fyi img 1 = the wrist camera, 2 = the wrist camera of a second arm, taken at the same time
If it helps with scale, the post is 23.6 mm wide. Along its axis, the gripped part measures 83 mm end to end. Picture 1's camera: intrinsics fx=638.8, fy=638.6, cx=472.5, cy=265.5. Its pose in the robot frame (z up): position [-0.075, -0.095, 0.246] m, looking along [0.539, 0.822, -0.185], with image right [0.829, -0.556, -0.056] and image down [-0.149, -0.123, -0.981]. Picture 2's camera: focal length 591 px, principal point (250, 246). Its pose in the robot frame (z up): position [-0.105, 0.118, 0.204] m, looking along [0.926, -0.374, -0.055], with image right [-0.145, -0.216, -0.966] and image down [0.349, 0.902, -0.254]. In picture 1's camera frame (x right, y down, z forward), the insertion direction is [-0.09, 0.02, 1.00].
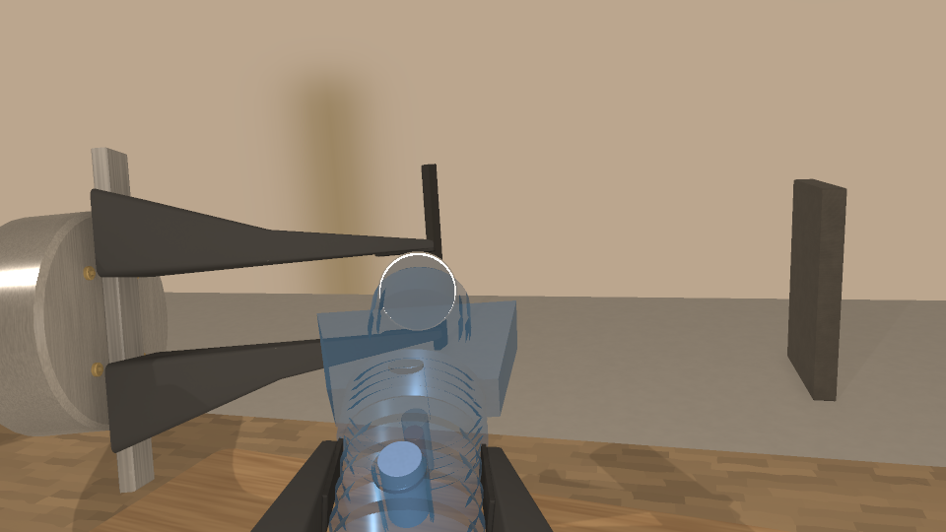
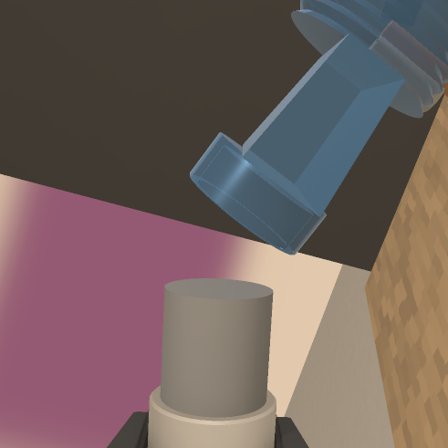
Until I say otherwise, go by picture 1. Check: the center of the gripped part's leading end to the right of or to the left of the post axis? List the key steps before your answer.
Leading end at (421, 307), post at (417, 292)
Gap along the axis ≈ 16.3 mm
Pushed straight on, it lands at (420, 305)
Its miss has a component of 3.0 px to the right
Scale that way ≈ 3.18 px/mm
Offset = 3.0 / 3.18 = 0.9 mm
Final answer: right

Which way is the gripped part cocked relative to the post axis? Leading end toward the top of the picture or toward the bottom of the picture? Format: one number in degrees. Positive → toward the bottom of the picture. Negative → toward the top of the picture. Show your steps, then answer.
Leading end at (421, 307)
50 mm back along its center line: (413, 440)
If it were straight, that would be at (422, 316)
The difference has a component of 129.7 px toward the bottom of the picture
At about 4.59 px/mm, that's 129.7 / 4.59 = 28.3 mm
Its back end leans asin(28.3 / 50) = 34° that way, so its leading end points toward the top of the picture
Final answer: -34

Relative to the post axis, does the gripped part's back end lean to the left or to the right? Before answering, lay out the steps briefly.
Leading end at (421, 307)
50 mm back along its center line: (413, 440)
If it were straight, that would be at (422, 316)
The difference has a component of 8.9 px to the left
At about 4.59 px/mm, that's 8.9 / 4.59 = 1.9 mm
Its back end leans asin(1.9 / 50) = 2° that way, so its leading end points to the right
Final answer: left

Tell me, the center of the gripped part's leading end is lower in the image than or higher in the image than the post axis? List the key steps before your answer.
Leading end at (421, 307), post at (417, 292)
Gap along the axis ≈ 16.3 mm
Pushed straight on, it lands at (420, 305)
Its miss has a component of 13.1 px toward the bottom of the picture
Scale that way ≈ 3.17 px/mm
Offset = 13.1 / 3.17 = 4.1 mm
Final answer: lower

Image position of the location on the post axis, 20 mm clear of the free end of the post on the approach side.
(417, 293)

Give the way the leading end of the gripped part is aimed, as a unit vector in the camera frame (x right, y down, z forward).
[-0.03, -0.54, 0.84]

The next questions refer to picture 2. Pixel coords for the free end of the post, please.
(219, 288)

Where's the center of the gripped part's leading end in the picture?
(242, 214)

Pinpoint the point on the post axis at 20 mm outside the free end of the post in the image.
(223, 195)

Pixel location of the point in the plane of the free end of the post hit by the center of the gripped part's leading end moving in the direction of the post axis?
(238, 288)

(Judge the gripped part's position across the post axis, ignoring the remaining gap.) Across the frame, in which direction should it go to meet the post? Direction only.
left

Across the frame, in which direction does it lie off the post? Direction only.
right
